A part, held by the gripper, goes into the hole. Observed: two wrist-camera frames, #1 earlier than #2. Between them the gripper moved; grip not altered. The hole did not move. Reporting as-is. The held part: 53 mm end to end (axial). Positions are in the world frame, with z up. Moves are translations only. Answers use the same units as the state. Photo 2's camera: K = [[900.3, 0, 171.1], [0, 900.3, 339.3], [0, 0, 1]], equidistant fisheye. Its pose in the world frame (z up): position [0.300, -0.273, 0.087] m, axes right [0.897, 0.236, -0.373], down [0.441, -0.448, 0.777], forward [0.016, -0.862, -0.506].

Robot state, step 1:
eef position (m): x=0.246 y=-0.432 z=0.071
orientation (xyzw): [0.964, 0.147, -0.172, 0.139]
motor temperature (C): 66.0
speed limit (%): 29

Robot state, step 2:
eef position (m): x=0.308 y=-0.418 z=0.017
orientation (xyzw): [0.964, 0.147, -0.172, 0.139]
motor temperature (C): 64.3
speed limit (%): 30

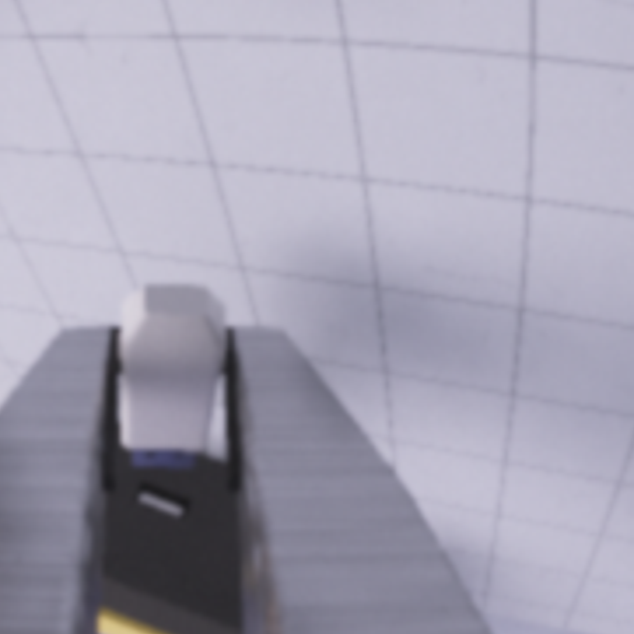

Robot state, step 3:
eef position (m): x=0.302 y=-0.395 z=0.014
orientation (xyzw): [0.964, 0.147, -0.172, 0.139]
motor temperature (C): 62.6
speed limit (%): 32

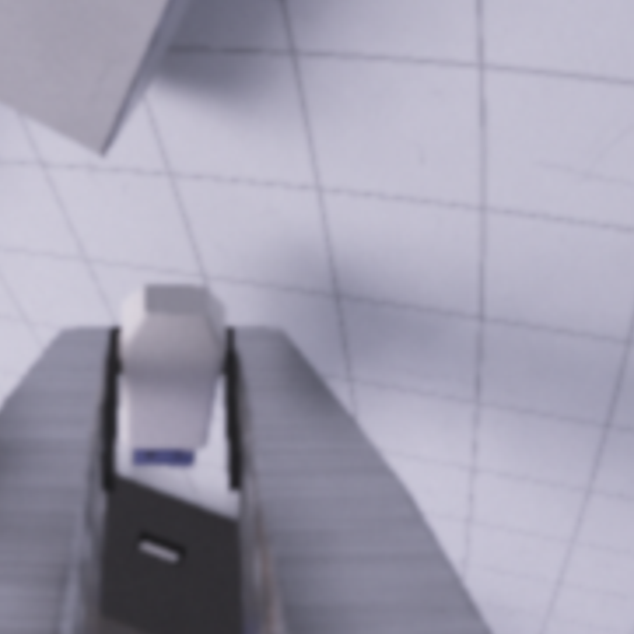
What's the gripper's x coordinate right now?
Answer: 0.302
